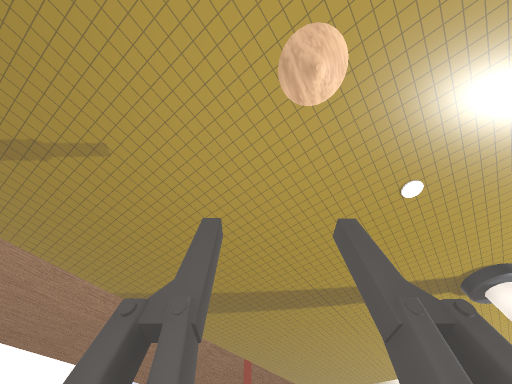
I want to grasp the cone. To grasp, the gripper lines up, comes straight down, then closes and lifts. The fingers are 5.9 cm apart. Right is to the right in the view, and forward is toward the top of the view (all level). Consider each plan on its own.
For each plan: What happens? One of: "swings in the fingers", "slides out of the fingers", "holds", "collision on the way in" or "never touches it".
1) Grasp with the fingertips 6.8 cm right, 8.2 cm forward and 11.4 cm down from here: collision on the way in
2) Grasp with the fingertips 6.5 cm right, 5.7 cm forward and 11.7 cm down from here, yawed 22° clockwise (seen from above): collision on the way in
